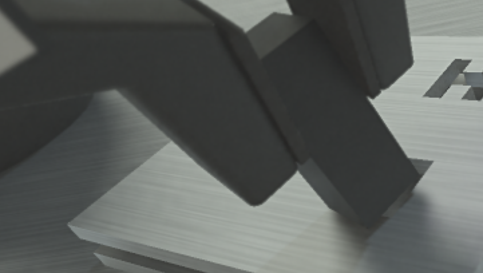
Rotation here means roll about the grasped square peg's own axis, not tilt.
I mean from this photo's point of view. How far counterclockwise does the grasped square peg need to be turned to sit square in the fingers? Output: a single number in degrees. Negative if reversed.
0
